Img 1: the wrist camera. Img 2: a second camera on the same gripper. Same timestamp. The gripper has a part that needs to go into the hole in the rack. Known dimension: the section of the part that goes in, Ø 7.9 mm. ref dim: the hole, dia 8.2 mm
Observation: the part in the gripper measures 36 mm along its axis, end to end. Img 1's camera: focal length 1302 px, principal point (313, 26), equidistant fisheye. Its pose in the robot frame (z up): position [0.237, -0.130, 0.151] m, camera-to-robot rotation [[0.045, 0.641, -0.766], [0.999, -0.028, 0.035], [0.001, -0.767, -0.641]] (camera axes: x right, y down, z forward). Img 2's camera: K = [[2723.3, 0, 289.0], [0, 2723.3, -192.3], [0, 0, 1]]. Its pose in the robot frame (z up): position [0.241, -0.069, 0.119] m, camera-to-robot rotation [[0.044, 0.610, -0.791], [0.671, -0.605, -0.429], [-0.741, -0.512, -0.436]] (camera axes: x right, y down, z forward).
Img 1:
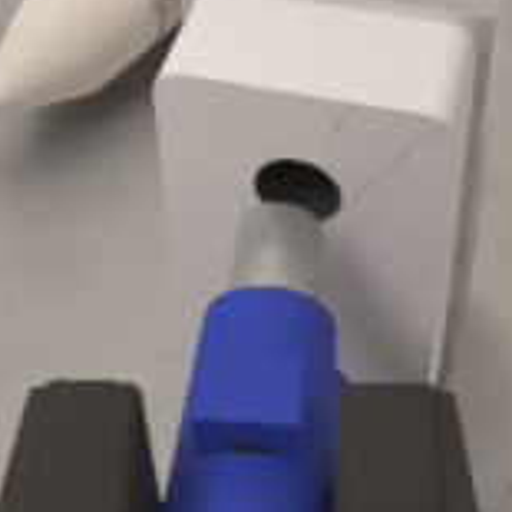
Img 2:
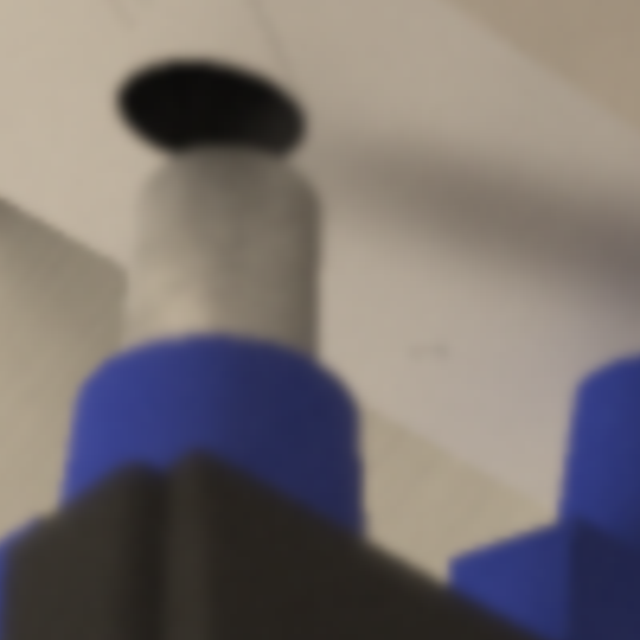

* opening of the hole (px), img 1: (297, 191)
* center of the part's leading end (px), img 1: (280, 230)
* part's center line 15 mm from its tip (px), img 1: (265, 367)
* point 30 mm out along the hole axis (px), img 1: (200, 472)
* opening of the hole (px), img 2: (210, 114)
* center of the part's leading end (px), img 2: (228, 205)
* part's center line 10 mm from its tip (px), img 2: (218, 405)
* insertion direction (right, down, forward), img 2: [0.14, -0.75, 0.64]
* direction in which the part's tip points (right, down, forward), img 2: [0.02, -0.68, 0.74]
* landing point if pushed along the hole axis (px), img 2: (239, 147)
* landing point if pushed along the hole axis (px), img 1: (288, 207)
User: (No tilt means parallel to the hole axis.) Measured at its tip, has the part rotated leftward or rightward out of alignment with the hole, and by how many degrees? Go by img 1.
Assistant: Leftward, 10°
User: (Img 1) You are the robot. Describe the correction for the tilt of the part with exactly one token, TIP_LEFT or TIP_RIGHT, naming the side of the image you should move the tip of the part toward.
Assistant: TIP_RIGHT
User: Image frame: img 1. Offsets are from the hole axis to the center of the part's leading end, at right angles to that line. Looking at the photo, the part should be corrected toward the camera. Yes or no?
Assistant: Yes
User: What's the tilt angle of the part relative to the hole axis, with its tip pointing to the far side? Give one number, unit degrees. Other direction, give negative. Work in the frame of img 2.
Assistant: +8
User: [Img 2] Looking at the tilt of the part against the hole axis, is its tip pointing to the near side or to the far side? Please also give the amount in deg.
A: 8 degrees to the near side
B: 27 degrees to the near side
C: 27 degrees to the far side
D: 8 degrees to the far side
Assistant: D
